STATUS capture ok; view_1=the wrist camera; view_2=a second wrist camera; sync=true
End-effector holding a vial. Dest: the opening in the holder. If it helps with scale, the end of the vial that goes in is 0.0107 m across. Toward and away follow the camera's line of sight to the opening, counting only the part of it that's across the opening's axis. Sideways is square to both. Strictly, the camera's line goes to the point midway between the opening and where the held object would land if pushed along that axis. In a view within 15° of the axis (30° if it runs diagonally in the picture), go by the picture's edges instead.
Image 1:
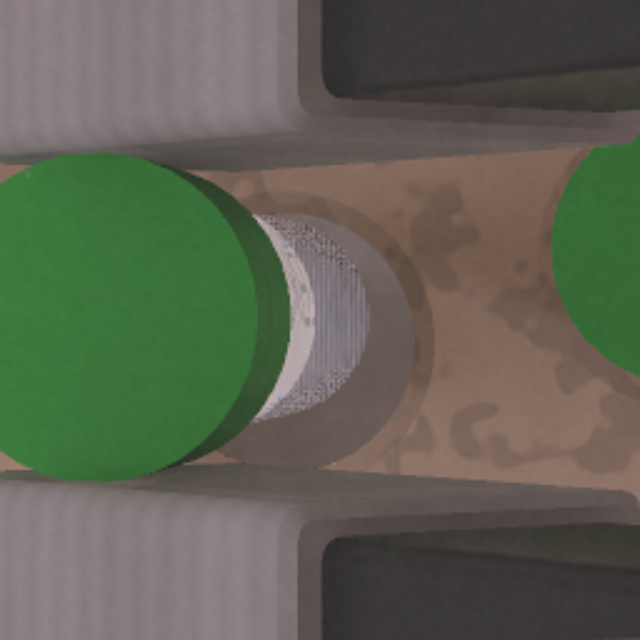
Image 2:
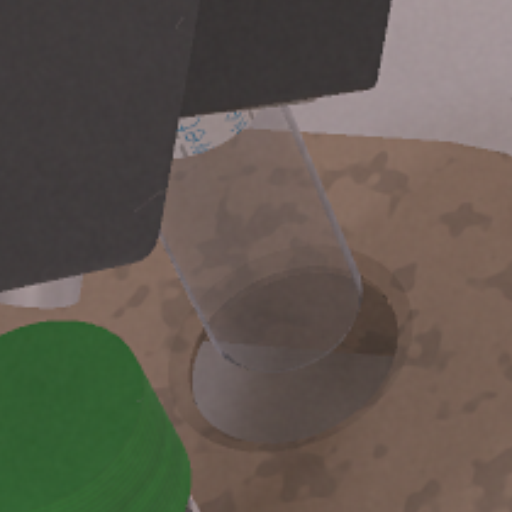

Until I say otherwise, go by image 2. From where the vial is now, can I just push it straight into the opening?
Yes. It's lined up and straight, so push it straight in.
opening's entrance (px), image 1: (283,342)
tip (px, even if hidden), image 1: (274,317)
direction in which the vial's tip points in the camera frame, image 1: [0.18, 0.00, 0.98]
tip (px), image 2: (288,312)
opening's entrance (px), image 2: (290,345)
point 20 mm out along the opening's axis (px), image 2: (204,164)
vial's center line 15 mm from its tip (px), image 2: (225,175)
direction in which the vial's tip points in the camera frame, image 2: [0.12, 0.68, 0.72]
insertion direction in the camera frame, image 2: [0.12, 0.69, 0.72]
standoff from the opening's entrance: 5 mm
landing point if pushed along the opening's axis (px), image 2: (307,353)
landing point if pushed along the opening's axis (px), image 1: (286,316)

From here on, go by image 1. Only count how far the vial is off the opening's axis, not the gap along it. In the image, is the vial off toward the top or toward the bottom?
Top

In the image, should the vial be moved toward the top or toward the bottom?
Bottom
